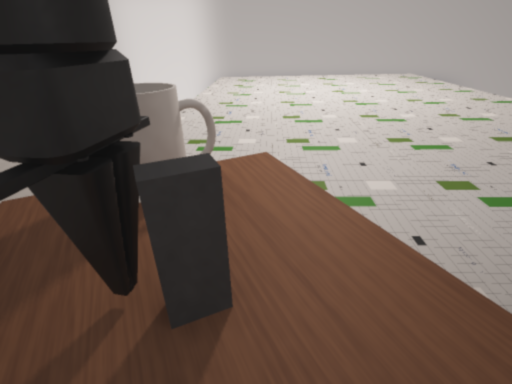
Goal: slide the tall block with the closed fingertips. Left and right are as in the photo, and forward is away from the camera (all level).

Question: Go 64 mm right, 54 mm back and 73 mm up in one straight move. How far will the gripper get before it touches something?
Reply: About 13 mm
